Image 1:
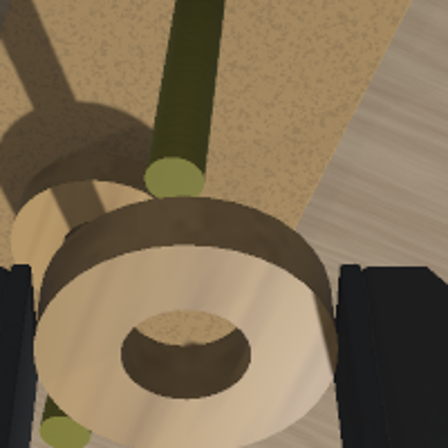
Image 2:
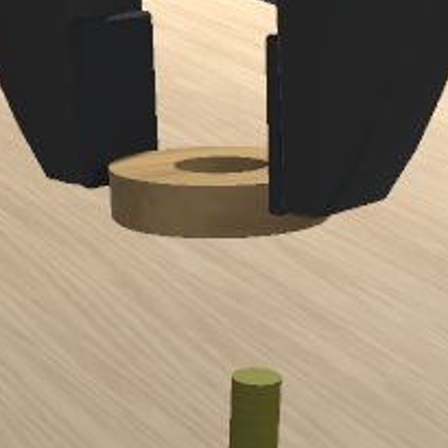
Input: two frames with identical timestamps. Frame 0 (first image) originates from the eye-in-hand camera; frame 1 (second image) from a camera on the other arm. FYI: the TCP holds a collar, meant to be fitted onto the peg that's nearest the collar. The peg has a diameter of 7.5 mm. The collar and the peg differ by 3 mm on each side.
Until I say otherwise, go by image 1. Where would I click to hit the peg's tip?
[174, 180]
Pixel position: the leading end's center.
[185, 302]
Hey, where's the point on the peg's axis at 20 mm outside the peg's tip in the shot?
[156, 301]
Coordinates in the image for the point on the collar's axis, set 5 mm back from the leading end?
[185, 339]
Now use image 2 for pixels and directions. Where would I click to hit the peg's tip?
[256, 376]
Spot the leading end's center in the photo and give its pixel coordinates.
[222, 215]
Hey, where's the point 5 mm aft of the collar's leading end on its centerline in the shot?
[221, 179]
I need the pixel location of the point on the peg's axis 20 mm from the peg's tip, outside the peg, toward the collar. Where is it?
[262, 244]
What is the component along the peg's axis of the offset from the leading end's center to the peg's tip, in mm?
24
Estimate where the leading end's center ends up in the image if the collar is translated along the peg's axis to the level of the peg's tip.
[216, 378]
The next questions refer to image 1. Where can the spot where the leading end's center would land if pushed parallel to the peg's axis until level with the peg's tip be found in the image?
[203, 151]
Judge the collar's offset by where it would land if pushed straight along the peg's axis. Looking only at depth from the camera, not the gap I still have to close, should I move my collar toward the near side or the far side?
Toward the far side.
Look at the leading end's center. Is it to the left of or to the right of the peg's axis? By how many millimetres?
3 mm right
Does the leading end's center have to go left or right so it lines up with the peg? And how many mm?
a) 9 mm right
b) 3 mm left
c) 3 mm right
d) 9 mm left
b
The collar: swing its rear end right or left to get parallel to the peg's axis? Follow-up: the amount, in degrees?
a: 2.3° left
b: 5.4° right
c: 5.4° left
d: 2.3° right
c
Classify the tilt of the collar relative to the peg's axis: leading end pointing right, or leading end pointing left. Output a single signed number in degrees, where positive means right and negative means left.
-5.4
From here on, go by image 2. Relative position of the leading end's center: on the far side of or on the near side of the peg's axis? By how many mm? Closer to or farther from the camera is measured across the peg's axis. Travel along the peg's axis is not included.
2 mm to the near side
